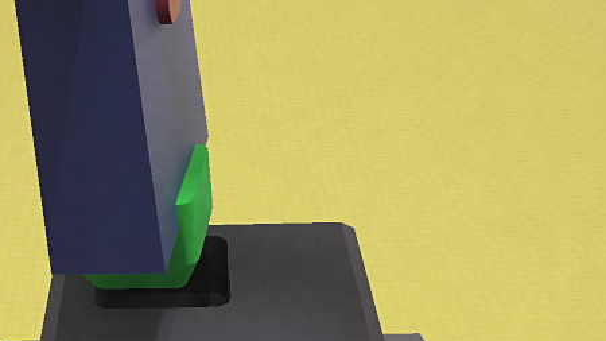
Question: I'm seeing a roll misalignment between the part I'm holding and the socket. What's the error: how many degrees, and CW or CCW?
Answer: 9° CW

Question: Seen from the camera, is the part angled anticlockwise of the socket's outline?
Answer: No

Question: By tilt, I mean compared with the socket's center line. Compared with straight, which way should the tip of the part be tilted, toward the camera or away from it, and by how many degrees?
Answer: Away from the camera, 2°

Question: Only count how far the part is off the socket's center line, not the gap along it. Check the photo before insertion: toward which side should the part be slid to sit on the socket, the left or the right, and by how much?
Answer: The right, 2 mm

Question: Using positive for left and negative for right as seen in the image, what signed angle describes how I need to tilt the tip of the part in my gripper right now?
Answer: 4°

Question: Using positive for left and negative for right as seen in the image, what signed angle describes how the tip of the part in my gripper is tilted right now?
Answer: -4°

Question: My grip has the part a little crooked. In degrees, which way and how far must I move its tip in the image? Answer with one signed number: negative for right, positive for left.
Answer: 4°
